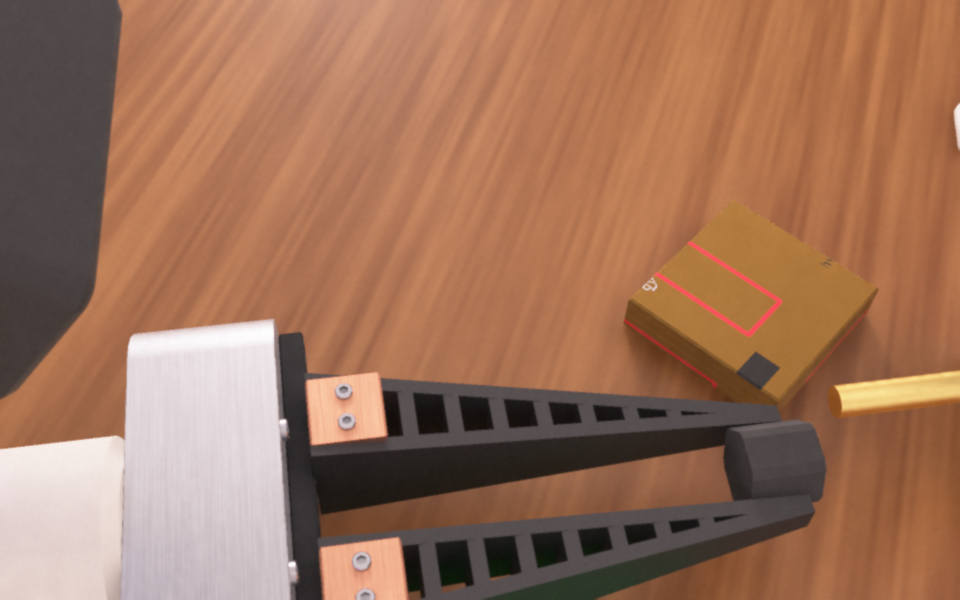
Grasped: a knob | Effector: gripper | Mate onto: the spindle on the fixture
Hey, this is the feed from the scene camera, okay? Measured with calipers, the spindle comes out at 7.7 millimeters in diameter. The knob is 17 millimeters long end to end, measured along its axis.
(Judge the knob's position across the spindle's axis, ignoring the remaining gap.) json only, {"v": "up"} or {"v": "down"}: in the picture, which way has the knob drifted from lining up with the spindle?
{"v": "down"}
